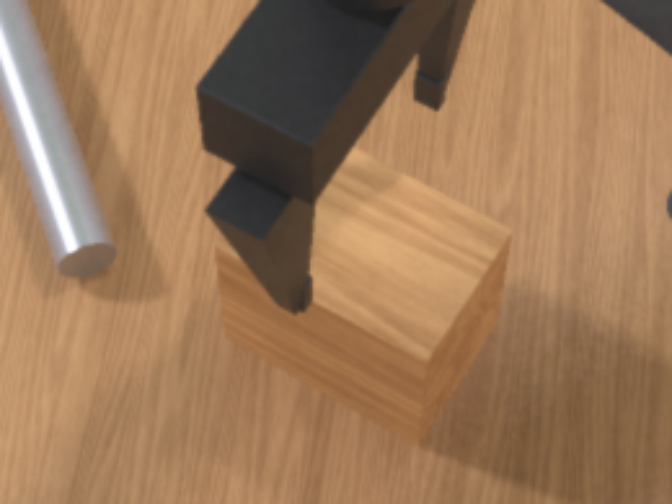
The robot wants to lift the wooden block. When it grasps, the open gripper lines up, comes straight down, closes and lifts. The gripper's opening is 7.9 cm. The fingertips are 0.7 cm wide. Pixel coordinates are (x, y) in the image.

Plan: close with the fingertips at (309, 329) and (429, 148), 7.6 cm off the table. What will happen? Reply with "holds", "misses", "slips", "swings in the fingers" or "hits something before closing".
misses
